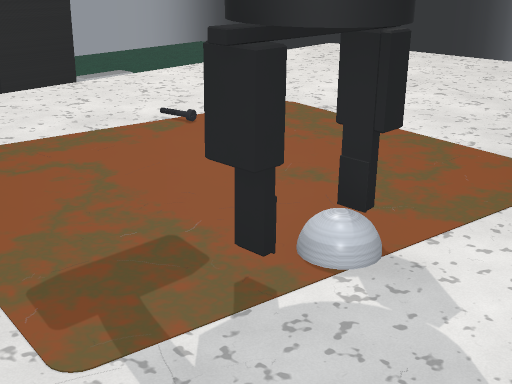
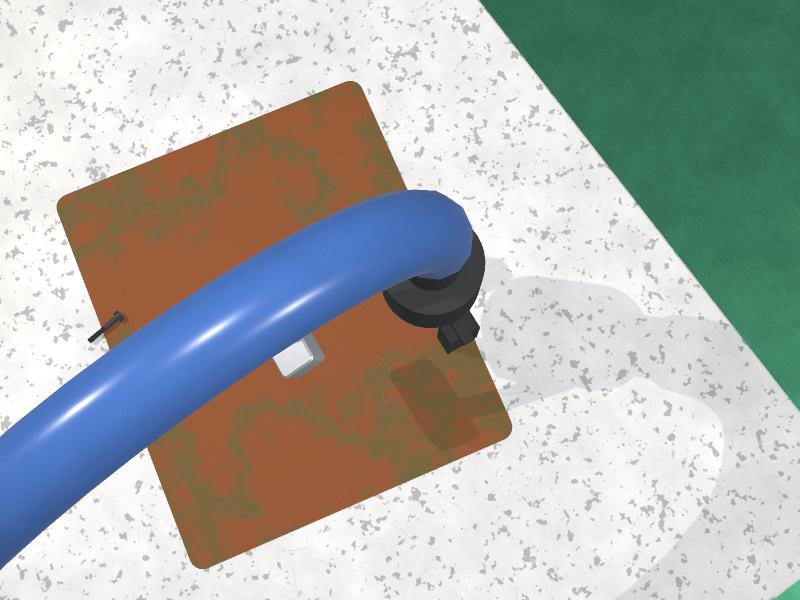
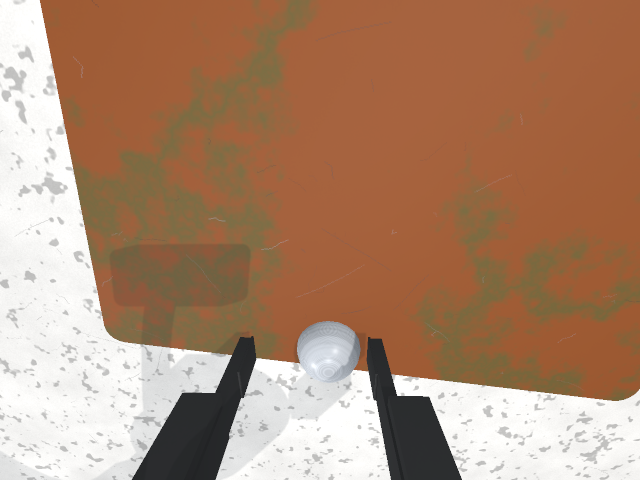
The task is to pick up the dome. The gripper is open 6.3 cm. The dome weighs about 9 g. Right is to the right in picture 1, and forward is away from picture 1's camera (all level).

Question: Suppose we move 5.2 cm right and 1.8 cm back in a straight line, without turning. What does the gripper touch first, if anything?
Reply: Nothing
